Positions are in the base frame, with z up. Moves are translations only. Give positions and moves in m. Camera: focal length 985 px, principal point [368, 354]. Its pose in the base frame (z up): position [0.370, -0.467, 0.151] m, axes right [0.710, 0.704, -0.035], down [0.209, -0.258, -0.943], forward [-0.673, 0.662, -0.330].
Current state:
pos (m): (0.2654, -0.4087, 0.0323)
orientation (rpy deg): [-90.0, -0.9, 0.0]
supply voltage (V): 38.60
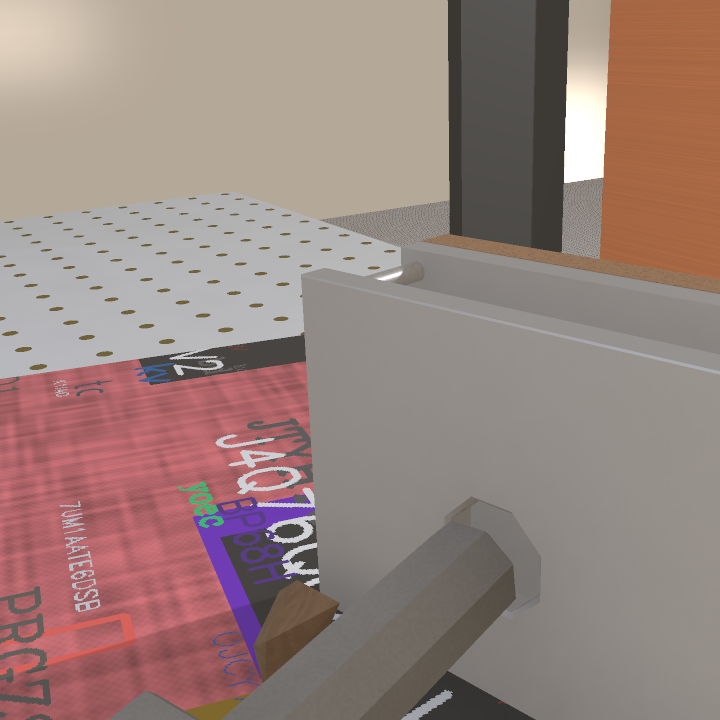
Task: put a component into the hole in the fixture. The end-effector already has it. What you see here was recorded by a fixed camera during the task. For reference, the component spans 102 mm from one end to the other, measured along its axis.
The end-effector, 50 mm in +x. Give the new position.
(0.3154, -0.4087, 0.0323)
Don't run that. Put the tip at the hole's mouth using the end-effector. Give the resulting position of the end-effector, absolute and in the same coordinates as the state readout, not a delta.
(0.2663, -0.4048, 0.0323)
